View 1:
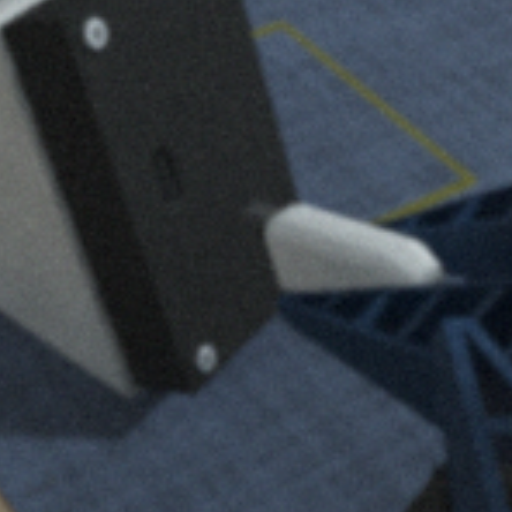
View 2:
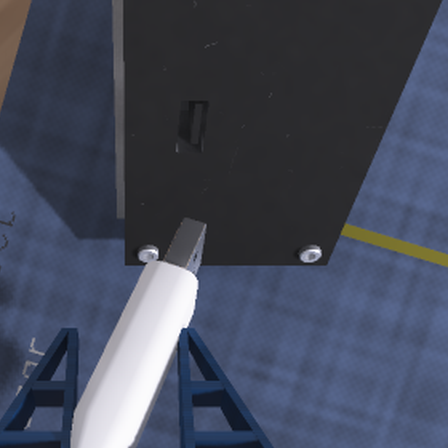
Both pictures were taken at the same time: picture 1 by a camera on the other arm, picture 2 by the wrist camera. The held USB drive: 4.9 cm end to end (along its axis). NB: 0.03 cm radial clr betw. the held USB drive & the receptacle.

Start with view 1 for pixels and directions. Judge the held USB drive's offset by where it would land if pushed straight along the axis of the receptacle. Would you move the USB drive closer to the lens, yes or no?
Yes
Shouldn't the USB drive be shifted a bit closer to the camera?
Yes
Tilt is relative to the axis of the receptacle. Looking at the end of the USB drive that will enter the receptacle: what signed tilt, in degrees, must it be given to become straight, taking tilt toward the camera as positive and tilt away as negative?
19.8°
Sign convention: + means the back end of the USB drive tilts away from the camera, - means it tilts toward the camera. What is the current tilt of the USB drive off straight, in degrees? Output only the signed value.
-19.8
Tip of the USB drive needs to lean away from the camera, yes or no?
No
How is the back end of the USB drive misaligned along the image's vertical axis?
Tilted down
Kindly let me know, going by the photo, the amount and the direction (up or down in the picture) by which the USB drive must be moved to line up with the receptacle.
Up, 10.2 mm
